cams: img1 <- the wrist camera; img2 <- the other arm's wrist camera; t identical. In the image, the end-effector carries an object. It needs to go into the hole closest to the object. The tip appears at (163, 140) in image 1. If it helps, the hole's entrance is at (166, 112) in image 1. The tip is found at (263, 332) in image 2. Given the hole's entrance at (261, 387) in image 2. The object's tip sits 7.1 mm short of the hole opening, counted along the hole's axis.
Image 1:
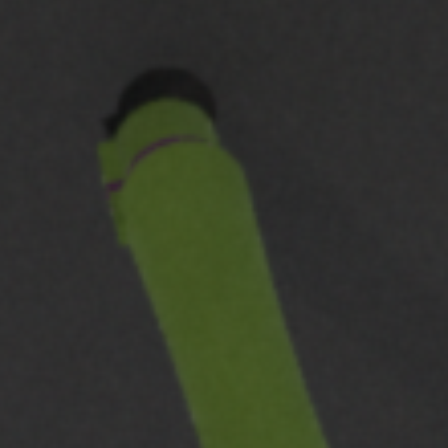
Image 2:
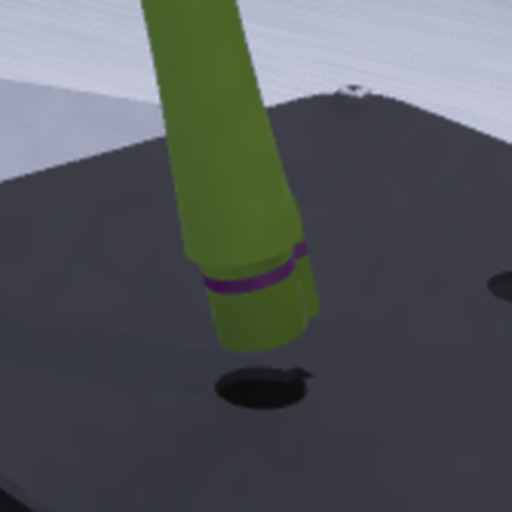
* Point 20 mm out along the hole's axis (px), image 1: (159, 200)
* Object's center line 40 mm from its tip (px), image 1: (247, 399)
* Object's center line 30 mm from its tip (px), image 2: (206, 80)
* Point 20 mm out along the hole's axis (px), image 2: (266, 226)
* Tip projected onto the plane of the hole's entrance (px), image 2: (261, 388)
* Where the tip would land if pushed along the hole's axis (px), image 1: (166, 112)

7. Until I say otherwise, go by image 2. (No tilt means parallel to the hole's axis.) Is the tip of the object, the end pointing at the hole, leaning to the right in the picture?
Yes

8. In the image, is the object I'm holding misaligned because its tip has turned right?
Yes

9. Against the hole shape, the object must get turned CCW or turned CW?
CCW

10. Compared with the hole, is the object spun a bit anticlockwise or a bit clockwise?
clockwise

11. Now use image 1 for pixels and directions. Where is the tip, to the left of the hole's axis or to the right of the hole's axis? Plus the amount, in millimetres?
0.0 mm
